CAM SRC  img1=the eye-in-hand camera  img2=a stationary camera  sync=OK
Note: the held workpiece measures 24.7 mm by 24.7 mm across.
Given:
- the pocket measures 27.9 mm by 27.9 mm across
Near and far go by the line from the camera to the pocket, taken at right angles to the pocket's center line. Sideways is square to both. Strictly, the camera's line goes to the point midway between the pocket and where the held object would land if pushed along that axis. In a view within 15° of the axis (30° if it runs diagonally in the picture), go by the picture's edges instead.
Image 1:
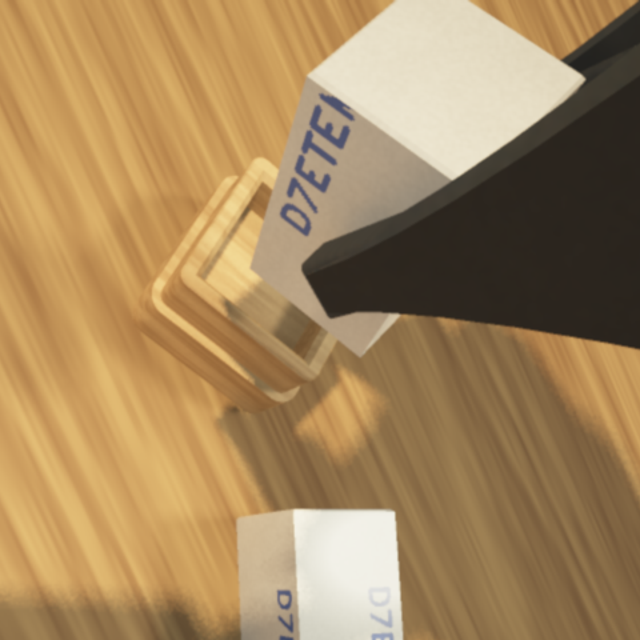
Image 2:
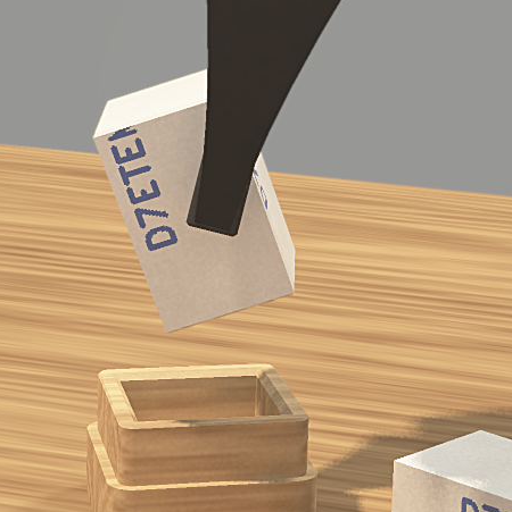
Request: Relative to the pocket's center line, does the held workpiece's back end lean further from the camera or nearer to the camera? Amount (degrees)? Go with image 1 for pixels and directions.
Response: 7° nearer
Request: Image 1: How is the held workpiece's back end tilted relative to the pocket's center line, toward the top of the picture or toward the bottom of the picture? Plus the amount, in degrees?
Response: 20° up
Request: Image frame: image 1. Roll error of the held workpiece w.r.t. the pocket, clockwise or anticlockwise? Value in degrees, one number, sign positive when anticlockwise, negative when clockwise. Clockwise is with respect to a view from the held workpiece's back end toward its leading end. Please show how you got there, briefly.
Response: Across its leading end, its midline runs from (295, 230) to (400, 311)
Matched to the pocket, that would run from (287, 240) to (408, 300)
So it's rolled about 14° clockwise
Answer: -14
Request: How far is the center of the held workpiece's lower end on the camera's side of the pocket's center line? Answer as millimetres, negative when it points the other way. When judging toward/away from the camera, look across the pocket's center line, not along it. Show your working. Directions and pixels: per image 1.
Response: Image 1: leading end at (346, 270), pocket at (286, 267)
Image 2: leading end at (233, 292), pocket at (200, 393)
Let g be the gap along the axis, d the offset away from image 1's camera, and s the offset downward in image 1
s ≈ 7.1 mm
In image 1 it looks 8.0 mm out along the axis: 0.63 g + 0.78 d - 0.03 s = 8.0
In image 2 it looks 19.1 mm out along the axis: 0.95 g + 0.3 d - 0.05 s = 19.1
Solving: g = 23.0 mm, d = -8.1 mm
Answer: 8.1
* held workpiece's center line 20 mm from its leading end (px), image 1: (388, 190)
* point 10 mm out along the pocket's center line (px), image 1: (313, 246)
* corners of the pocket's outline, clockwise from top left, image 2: (119, 374), (256, 369), (285, 412), (140, 419)
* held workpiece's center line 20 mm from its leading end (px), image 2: (198, 196)
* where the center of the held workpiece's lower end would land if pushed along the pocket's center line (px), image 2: (229, 408)
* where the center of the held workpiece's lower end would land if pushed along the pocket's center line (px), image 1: (279, 314)
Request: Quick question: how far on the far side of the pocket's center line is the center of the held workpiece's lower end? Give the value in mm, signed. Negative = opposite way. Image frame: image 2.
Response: -9.2
